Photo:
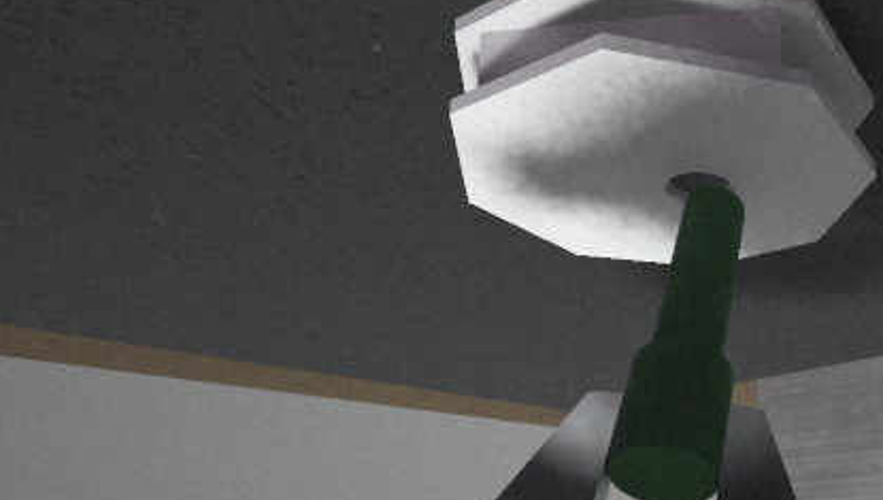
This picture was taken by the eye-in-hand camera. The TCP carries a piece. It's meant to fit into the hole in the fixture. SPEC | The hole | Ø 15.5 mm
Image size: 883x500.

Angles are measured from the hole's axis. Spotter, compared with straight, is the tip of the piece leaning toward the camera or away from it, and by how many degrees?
Away from the camera, 27°

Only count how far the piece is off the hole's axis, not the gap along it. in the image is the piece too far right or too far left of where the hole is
too far right

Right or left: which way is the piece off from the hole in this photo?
It's off to the right.

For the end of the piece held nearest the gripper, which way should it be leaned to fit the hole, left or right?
right

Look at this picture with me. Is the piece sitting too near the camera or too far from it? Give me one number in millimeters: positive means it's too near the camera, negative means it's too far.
+1.8 mm

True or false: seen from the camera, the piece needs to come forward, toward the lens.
False

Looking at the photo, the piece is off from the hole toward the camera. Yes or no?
Yes
